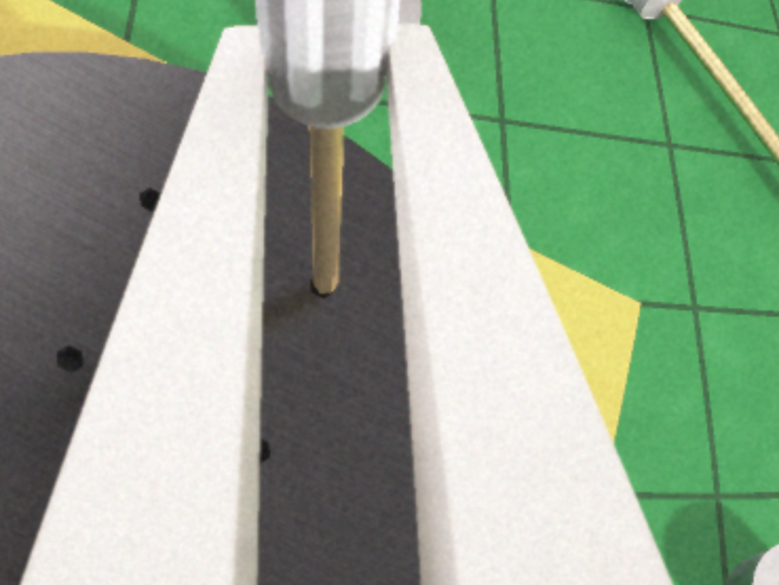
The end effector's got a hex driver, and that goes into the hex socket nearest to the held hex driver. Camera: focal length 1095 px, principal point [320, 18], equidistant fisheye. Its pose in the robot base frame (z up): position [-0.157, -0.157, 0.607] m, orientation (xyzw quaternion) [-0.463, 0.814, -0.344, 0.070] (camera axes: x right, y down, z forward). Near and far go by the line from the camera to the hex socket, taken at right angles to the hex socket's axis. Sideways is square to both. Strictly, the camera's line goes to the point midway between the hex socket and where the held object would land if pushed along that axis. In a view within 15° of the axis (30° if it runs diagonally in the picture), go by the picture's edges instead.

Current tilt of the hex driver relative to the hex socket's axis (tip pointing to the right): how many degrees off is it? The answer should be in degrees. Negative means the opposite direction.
14
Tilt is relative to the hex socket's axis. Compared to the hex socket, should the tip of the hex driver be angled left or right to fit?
Left.
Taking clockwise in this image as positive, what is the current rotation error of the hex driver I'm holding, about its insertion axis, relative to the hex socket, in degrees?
-21°
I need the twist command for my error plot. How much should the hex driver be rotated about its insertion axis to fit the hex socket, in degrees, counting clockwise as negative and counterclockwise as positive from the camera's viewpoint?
-21°
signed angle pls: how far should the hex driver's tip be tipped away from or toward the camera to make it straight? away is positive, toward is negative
-15°
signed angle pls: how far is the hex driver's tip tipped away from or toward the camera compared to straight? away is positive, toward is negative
+15°
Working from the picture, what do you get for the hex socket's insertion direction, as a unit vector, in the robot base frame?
[0.13, 0.09, -0.99]
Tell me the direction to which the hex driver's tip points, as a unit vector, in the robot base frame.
[-0.04, -0.22, -0.97]
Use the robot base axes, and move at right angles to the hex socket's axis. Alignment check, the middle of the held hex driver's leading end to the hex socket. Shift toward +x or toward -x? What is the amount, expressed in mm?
0 mm
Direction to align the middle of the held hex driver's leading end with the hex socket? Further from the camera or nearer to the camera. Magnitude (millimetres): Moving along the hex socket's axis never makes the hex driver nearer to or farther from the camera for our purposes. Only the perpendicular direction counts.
0 mm
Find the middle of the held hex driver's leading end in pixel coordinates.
[325, 283]
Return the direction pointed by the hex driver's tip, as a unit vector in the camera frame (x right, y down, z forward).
[0.00, 0.56, 0.83]
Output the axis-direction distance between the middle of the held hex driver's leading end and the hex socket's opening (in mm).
2
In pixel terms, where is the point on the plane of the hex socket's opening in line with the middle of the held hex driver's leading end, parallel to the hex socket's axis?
[322, 287]
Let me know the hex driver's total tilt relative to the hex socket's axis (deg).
21
